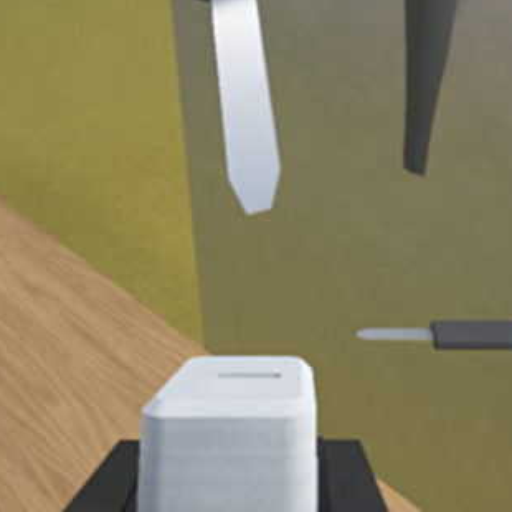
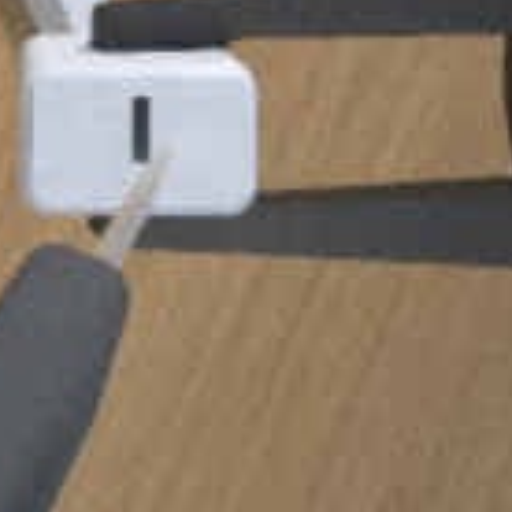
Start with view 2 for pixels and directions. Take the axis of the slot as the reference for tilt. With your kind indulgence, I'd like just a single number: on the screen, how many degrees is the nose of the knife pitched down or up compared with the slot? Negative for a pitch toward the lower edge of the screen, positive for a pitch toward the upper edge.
+8°

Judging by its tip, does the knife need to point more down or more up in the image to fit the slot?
down

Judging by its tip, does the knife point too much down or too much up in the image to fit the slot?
up

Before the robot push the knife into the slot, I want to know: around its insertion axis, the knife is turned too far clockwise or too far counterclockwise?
Too far clockwise

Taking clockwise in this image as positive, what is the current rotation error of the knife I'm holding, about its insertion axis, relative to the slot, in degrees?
+16°

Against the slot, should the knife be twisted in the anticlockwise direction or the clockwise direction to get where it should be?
anticlockwise

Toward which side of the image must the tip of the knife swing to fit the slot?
Left

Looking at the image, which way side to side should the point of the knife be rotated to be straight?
Left

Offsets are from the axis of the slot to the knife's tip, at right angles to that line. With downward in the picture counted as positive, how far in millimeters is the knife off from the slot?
-2 mm

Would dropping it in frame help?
Yes

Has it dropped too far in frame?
No
